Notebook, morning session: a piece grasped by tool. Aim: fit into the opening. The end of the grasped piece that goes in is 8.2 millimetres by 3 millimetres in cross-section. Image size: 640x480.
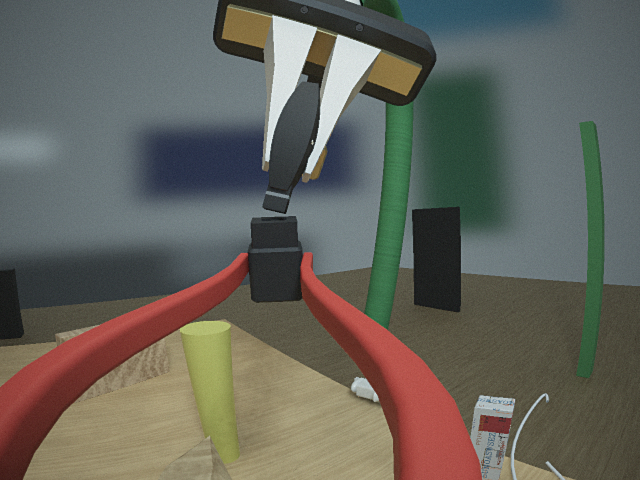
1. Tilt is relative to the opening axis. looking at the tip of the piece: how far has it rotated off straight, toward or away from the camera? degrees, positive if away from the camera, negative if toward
-19.4°
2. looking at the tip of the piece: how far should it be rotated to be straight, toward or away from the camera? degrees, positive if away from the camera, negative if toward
+19.4°
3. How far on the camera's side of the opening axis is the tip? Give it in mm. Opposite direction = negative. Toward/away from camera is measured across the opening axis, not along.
-1.6
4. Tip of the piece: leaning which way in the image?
Left
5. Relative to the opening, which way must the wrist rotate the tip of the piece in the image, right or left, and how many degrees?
Right, 17.3 degrees
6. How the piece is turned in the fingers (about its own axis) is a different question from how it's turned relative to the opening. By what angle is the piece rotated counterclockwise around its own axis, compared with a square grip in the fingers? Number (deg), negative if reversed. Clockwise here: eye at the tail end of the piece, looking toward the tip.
-17.3
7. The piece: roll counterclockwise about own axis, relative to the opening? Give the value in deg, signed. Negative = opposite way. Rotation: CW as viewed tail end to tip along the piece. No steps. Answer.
-15.3
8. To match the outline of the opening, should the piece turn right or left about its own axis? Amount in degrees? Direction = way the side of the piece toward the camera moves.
15.3 degrees right
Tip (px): x=274, y=210
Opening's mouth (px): x=274, y=219
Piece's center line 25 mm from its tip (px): x=293, y=144
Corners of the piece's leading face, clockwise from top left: x=262, y=207, x=283, y=212, x=285, y=214, x=264, y=209
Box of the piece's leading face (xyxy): [262, 207, 285, 214]
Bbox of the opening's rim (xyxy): [261, 218, 286, 221]
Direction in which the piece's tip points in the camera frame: [-0.25, 0.96, -0.11]
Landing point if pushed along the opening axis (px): x=274, y=218
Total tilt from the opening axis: 25.8 degrees
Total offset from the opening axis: 1.6 mm
